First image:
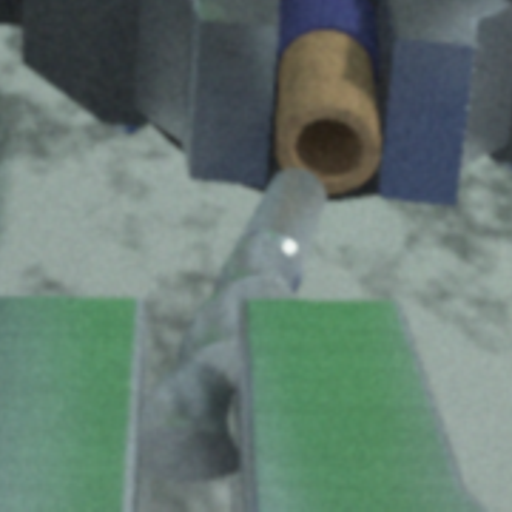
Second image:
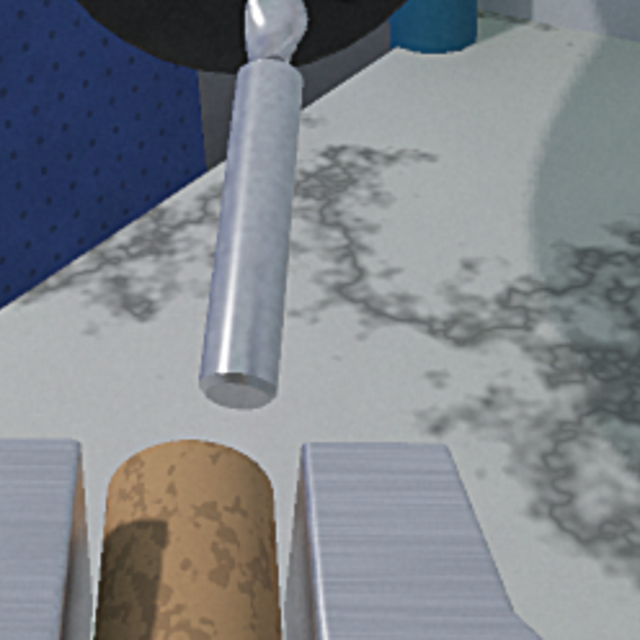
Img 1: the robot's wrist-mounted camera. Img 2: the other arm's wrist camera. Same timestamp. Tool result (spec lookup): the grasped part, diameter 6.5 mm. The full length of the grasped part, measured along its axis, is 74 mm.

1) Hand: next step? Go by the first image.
Swing the grasped part's tail end 4 deg right and 22 deg to the far side, pivoting on its leading end. Shift the grasped part 3.7 mm right. Then push it straight in.
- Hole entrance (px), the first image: [328, 149]
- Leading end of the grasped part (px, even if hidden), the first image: [296, 197]
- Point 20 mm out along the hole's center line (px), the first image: [331, 251]
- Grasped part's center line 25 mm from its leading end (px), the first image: [274, 248]
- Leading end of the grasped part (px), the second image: [237, 396]
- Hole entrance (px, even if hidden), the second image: [190, 494]
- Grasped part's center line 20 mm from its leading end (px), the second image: [258, 187]
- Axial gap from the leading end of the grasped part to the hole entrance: 9.9 mm
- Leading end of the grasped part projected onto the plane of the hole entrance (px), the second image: [240, 499]
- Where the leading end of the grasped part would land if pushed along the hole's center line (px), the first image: [297, 150]
